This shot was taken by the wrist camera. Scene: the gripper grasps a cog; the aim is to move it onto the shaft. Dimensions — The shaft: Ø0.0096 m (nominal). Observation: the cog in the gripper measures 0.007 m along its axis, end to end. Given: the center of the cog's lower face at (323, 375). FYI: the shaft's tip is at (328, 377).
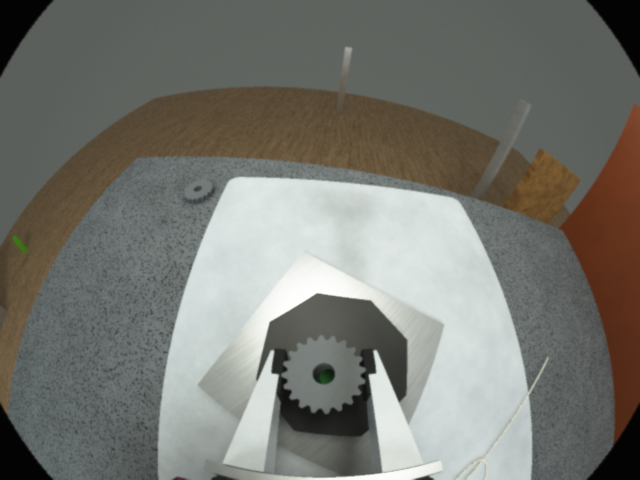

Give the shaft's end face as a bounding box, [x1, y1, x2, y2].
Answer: [319, 368, 337, 385]
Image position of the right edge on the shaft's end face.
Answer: (337, 376)
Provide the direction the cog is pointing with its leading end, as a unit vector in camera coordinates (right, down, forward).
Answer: [0.02, 0.65, 0.76]
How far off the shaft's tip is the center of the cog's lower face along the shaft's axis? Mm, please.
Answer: Unclear from nearly end-on: about 0 to 11 mm. A side view would settle it.
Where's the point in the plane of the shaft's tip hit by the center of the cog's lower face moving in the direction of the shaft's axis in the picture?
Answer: (322, 376)
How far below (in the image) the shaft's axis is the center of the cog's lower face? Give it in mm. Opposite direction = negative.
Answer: -0.4
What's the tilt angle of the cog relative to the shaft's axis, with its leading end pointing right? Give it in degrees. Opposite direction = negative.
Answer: 6.2
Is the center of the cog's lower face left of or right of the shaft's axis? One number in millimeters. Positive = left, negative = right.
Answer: 3.5
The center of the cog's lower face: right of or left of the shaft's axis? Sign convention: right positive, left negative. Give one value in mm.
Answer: -3.5
